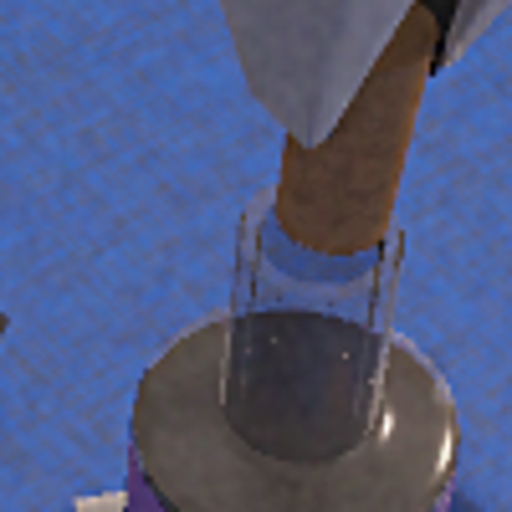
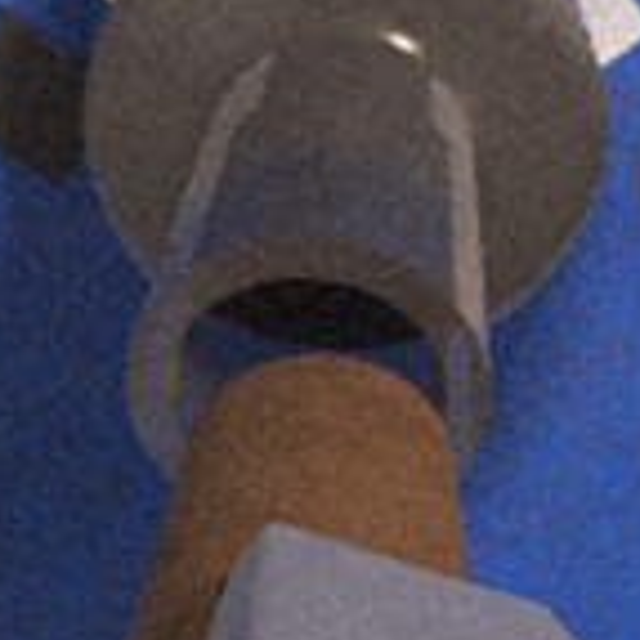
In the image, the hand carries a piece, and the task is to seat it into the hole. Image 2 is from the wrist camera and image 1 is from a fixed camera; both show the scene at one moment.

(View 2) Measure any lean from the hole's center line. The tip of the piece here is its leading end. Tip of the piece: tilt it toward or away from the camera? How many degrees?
Toward, 4°
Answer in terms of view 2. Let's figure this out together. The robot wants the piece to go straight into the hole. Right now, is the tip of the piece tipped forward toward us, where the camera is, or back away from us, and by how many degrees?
Back away from us, 4 degrees.
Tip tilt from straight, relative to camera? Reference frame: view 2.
4° away from the camera.
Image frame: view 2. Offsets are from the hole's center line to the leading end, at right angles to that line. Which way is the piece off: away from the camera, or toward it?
away
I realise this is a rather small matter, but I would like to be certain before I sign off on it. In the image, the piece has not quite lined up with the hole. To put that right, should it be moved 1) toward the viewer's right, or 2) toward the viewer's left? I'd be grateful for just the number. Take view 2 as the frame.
2
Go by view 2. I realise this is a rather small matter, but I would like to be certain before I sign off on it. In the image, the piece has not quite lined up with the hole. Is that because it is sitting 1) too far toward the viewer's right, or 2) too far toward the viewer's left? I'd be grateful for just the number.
1
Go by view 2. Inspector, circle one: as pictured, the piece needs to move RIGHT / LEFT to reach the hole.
Left
